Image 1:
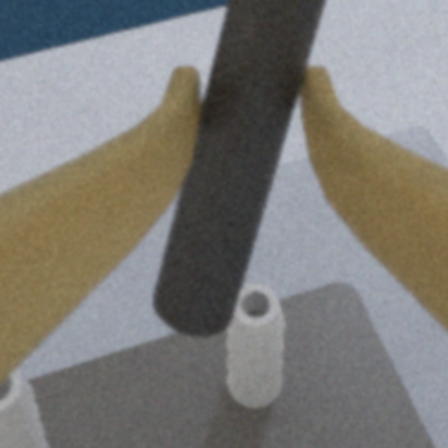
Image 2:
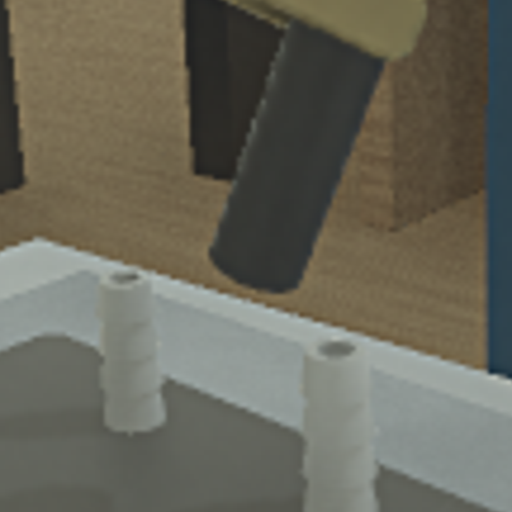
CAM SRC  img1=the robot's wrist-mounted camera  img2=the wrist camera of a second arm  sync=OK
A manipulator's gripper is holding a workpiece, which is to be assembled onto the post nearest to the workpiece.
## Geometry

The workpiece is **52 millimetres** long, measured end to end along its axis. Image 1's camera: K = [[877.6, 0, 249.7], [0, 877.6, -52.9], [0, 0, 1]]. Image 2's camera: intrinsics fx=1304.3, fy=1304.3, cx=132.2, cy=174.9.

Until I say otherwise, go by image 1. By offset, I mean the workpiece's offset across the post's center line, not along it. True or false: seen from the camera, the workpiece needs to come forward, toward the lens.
False

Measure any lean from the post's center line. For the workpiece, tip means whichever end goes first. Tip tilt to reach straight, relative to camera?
16° away from the camera.

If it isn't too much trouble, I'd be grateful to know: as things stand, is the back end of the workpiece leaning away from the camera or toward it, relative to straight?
Away

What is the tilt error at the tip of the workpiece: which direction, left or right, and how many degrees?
Left, 15°

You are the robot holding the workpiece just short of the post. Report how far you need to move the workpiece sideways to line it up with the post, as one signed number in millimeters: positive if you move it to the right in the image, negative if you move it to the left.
+9 mm

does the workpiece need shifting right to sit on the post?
yes

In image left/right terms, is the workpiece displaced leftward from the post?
Yes
